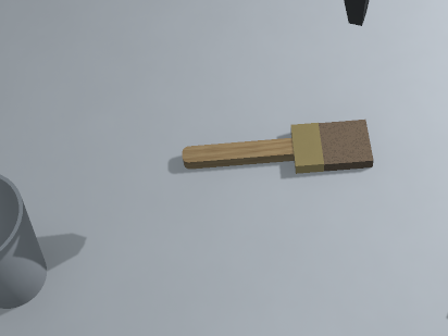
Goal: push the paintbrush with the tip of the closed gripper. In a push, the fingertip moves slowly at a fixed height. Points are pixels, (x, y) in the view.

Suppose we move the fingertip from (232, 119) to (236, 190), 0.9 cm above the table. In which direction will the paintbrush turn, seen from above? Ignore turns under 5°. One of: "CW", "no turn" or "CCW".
CCW

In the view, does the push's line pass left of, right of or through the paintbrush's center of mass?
Left of it

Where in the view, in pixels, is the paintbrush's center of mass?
(294, 149)

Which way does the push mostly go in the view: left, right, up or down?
down
